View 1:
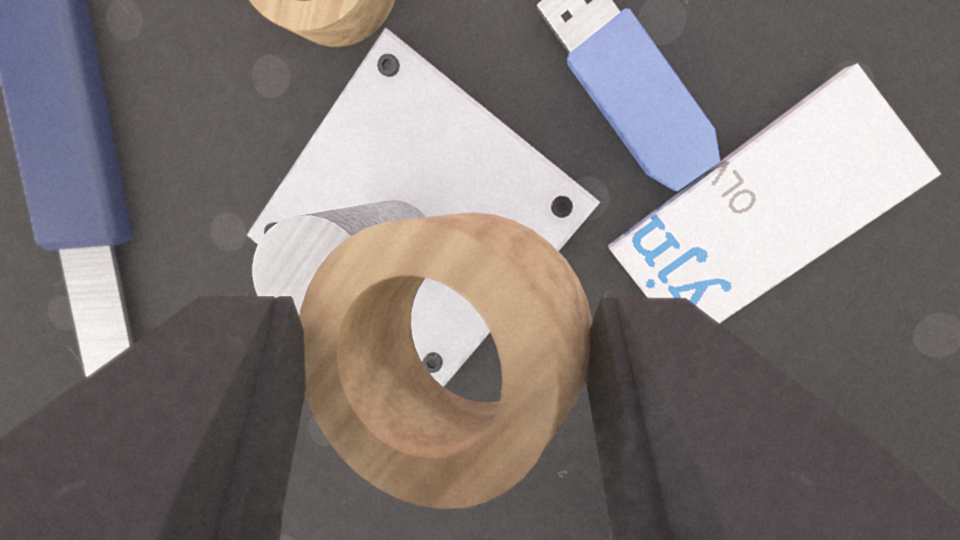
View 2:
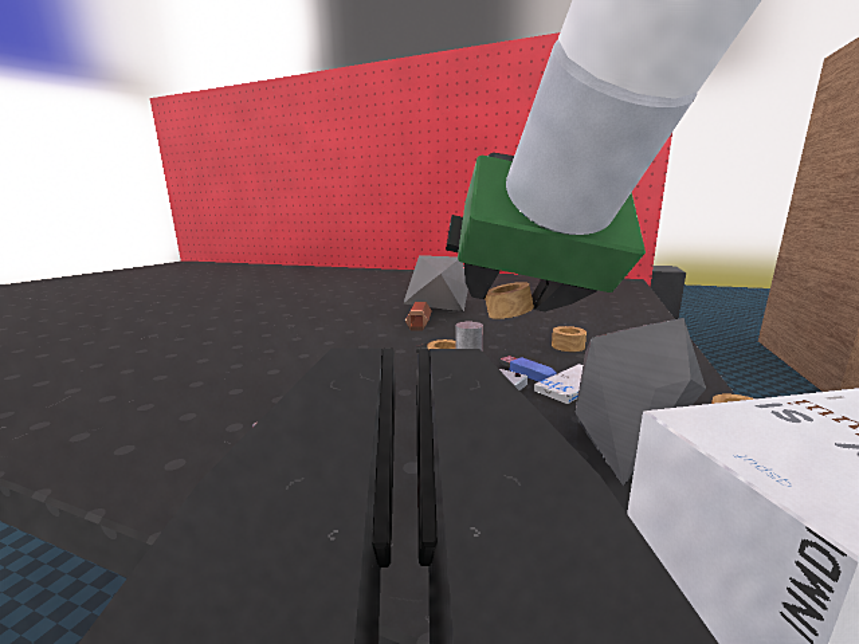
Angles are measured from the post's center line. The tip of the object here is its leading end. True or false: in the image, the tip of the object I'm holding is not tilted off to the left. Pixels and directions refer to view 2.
True
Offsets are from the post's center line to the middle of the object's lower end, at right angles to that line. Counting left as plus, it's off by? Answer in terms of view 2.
-27.3 mm
